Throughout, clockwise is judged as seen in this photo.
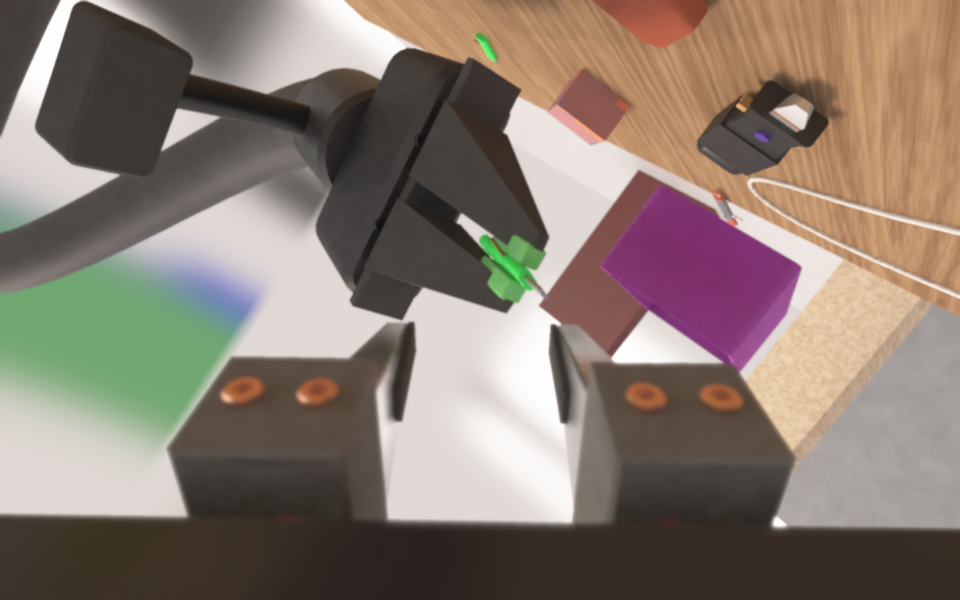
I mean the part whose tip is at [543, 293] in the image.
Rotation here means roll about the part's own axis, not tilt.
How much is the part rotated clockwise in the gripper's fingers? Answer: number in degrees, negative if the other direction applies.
26.4
